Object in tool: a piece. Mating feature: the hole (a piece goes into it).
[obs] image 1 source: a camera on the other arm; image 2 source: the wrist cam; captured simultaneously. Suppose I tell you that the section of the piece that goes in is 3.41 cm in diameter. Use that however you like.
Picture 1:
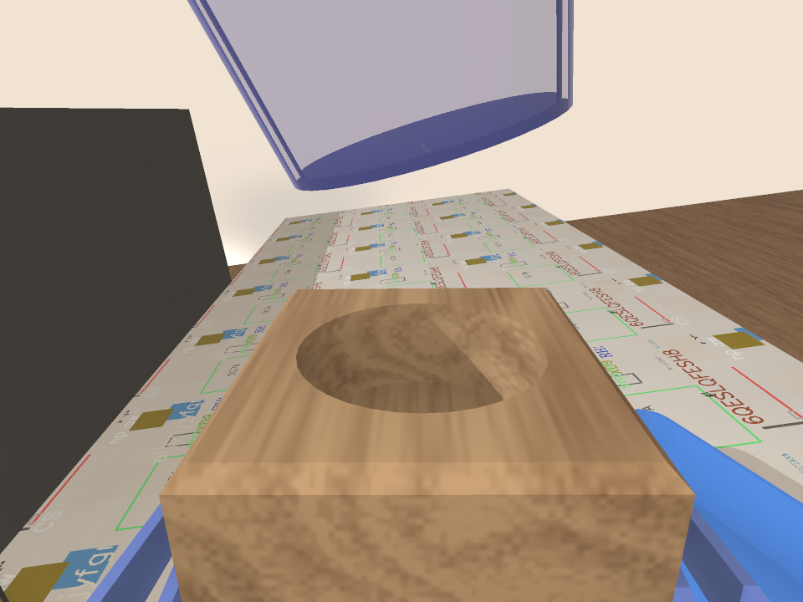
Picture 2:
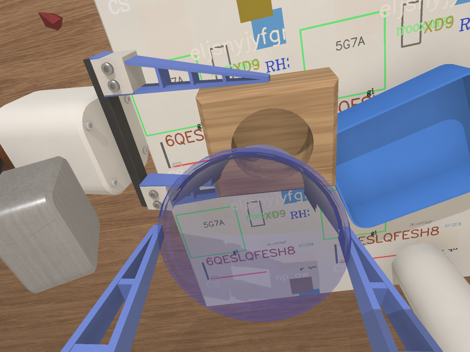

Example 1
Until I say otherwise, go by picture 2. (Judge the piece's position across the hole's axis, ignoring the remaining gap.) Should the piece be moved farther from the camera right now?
No

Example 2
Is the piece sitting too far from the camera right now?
Yes

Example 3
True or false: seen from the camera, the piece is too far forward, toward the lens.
False

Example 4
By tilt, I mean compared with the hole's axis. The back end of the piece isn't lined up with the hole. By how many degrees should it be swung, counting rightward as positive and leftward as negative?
+4°

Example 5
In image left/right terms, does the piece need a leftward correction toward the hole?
No

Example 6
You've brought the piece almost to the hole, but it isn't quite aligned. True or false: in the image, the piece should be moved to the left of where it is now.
False

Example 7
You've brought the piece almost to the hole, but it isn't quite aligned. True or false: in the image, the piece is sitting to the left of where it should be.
True

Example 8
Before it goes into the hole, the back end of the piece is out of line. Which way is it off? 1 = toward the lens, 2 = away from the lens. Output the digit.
1

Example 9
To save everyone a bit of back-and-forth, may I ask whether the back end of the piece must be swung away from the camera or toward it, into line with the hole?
Away
